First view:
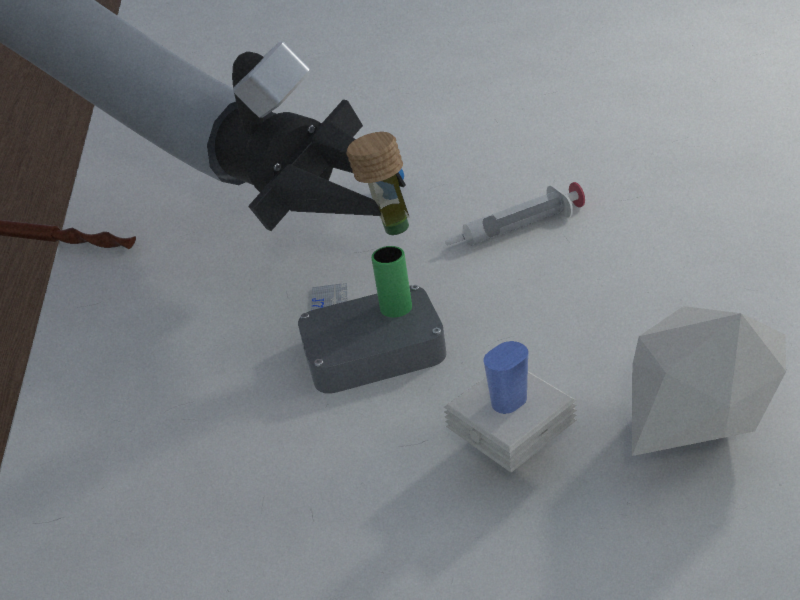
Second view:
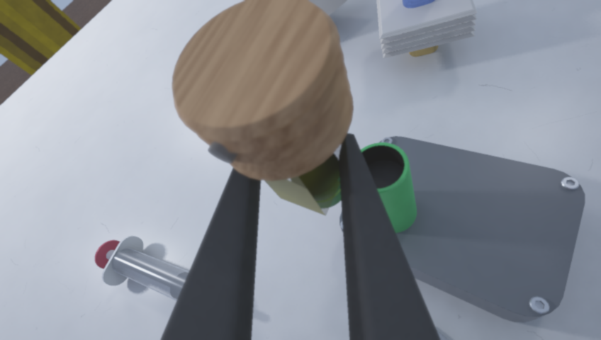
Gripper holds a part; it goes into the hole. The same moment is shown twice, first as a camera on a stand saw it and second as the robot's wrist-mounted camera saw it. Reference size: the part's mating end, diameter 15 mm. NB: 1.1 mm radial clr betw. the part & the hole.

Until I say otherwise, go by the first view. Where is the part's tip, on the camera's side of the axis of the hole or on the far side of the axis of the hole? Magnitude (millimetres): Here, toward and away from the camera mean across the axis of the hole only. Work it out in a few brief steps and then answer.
The first view: tip at (397, 228), hole at (387, 254)
The second view: tip at (324, 187), hole at (378, 166)
Let g be the gap along the axis, d the offset away from the first view's camera, and s the offset to the right in the first view
s ≈ 8.0 mm
In the first view it looks 14.8 mm out along the axis: 0.83 g + 0.55 d = 14.8
In the second view it looks -1.4 mm out along the axis: 0.53 g - 0.57 d + 0.63 s = -1.4
Solving: g = 6.4 mm, d = 17.2 mm
So: Far side, 17.2 mm

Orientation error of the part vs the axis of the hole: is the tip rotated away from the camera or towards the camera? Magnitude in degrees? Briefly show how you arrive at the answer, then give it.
Tip at (397, 228)
50 mm back along its center line: (374, 156)
If it were straight, that would be at (386, 154)
The difference has a component of 1.2 px away from the camera
At about 0.81 px/mm, that's 1.2 / 0.81 = 1.5 mm
Its tail end leans asin(1.5 / 50) = 2° that way, so its tip points towards the camera
So: Towards, 2°

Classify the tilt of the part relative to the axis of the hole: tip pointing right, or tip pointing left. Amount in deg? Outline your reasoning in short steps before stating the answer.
Tip at (397, 228)
50 mm back along its center line: (374, 156)
If it were straight, that would be at (386, 154)
The difference has a component of 12.0 px left
At about 1.75 px/mm, that's 12.0 / 1.75 = 6.9 mm
Its tail end leans asin(6.9 / 50) = 8° that way, so its tip points right
So: Right, 8°
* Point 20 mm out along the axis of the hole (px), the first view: (383, 226)
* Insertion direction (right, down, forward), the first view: [0.12, 0.80, 0.59]
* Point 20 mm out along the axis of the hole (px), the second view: (366, 131)
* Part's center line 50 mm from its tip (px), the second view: (266, 88)
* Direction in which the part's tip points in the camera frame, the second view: [0.28, 0.41, 0.87]
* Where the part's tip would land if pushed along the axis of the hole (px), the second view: (330, 195)
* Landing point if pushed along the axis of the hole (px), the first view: (398, 237)

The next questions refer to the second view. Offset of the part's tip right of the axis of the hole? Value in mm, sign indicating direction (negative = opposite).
-18.8

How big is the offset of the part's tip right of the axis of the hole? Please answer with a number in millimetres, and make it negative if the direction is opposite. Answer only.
-18.8
